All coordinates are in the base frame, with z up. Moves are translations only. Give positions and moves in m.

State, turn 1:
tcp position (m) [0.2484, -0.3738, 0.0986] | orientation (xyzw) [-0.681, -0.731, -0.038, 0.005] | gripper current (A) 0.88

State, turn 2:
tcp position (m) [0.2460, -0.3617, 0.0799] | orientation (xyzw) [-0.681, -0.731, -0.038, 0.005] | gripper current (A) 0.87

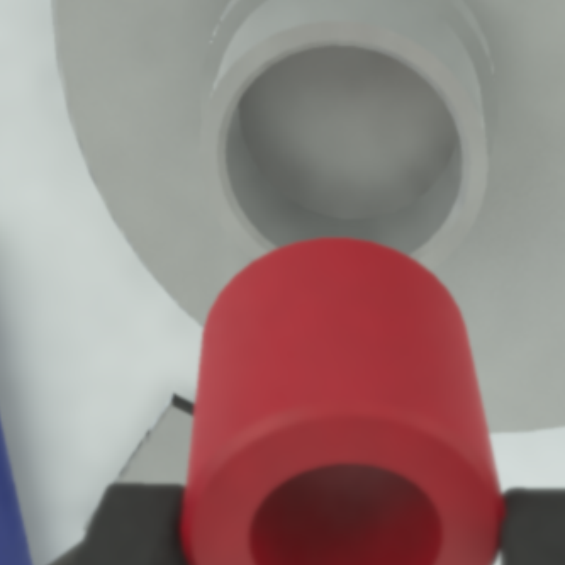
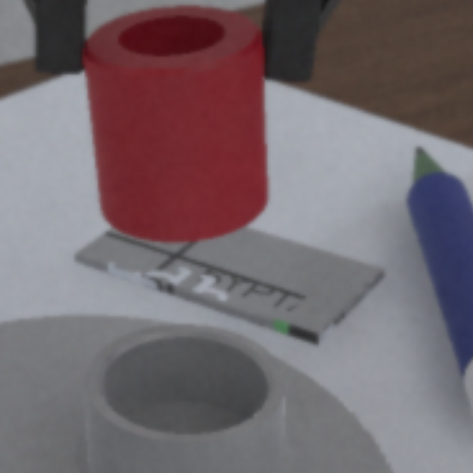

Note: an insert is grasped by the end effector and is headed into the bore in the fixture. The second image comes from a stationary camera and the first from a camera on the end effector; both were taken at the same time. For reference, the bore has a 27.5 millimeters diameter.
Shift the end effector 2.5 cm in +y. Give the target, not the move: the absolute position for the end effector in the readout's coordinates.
[0.2460, -0.3367, 0.0799]
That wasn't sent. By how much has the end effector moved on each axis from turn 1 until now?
[-0.0024, 0.0121, -0.0187]
